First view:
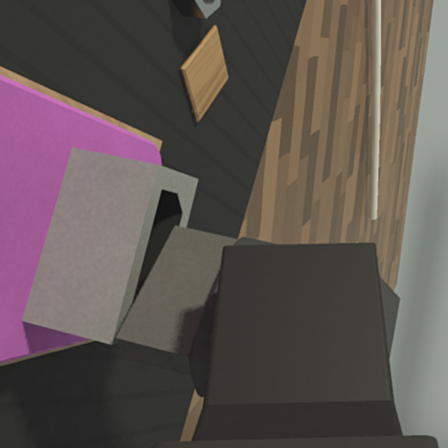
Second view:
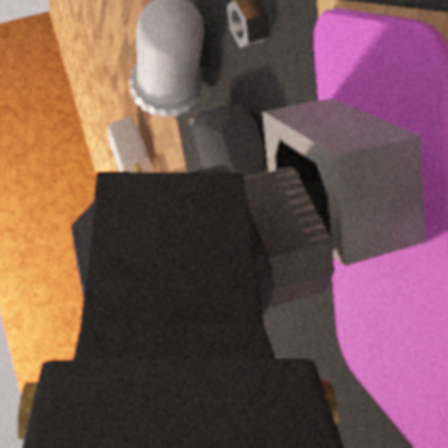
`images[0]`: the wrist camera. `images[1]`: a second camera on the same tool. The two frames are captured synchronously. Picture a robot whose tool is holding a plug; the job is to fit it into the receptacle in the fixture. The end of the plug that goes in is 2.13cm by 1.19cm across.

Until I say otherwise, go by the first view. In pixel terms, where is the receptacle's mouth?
(159, 252)

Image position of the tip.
(153, 296)

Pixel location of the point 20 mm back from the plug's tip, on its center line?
(265, 323)

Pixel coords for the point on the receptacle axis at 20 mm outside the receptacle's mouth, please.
(266, 276)

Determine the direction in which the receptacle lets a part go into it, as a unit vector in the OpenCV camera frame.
[-0.97, -0.17, 0.18]

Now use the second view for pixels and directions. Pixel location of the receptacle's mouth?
(299, 180)

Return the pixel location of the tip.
(306, 220)

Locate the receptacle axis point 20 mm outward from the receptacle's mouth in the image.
(199, 205)

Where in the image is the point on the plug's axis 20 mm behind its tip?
(200, 247)

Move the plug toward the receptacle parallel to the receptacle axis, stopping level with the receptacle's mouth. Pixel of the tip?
(319, 216)

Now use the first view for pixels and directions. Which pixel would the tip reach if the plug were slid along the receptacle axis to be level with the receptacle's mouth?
(139, 292)

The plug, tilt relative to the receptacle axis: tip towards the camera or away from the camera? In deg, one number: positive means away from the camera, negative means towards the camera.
0

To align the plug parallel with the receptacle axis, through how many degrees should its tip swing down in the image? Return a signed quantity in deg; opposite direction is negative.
0

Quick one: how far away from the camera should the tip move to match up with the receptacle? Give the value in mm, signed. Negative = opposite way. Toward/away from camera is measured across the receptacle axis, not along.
3.5

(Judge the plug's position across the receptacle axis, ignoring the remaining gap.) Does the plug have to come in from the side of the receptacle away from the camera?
No

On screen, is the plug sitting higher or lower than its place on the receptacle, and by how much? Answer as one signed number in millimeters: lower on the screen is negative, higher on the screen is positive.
-7.3 mm

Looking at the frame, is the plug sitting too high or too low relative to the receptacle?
Too low

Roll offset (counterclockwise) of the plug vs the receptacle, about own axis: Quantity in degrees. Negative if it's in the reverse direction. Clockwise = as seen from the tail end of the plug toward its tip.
-34

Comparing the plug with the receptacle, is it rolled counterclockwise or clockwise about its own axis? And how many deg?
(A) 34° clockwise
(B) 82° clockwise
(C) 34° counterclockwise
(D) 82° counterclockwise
A

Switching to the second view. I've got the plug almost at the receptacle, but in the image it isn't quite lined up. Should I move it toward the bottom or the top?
top

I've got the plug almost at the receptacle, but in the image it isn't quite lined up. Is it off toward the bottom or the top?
bottom
